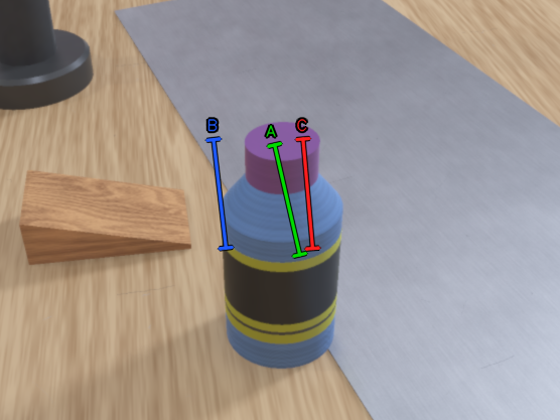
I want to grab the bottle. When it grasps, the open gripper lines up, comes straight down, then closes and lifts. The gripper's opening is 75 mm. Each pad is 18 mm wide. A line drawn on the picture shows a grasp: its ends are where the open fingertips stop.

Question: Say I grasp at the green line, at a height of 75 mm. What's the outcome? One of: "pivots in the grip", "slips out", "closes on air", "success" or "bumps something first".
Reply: success
